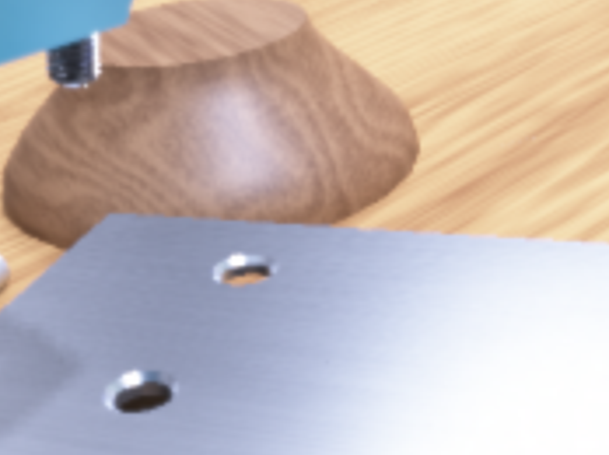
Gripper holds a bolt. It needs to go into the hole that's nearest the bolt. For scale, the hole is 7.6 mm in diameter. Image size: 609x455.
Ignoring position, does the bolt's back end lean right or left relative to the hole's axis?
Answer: Right

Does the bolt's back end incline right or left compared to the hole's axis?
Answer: Right

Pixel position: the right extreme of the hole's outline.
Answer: (171, 385)

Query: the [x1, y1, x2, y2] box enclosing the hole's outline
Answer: [111, 375, 171, 408]

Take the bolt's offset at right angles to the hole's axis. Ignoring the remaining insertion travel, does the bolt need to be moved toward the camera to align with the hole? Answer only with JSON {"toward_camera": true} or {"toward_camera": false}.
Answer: {"toward_camera": true}

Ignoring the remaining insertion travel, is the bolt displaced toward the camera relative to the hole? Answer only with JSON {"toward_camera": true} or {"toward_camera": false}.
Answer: {"toward_camera": false}

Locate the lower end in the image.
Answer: (72, 75)

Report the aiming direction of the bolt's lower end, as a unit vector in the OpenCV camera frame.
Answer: [-0.02, 0.85, 0.53]

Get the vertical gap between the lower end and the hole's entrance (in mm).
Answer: 41 mm

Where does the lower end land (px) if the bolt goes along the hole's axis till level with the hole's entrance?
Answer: (129, 387)

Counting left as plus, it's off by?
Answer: 1 mm

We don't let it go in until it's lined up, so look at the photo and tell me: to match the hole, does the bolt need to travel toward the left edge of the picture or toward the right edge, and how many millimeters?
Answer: Toward the right edge, 1 mm

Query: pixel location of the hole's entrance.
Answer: (141, 391)

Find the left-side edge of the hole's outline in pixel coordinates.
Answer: (111, 397)

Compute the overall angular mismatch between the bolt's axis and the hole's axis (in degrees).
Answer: 14 degrees
